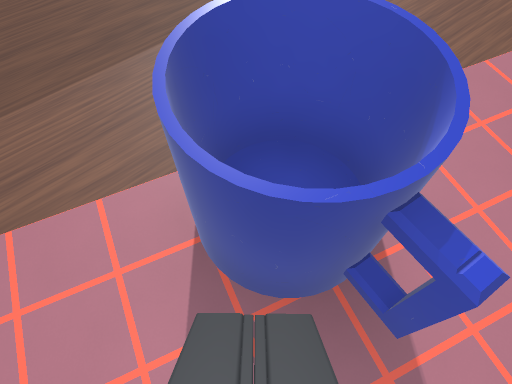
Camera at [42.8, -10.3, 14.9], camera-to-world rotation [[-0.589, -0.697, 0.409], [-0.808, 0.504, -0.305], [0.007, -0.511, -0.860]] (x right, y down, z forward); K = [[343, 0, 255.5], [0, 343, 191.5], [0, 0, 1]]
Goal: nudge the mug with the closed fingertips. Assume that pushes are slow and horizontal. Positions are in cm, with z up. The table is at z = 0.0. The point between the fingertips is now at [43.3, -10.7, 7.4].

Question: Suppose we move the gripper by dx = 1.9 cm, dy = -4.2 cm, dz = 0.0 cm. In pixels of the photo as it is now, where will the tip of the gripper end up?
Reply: [343, 187]

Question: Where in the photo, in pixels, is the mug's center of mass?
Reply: [300, 177]

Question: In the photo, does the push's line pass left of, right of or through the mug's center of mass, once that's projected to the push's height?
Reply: Right of it

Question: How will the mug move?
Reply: It slides, and turns counterclockwise by about 10° (seen from above).
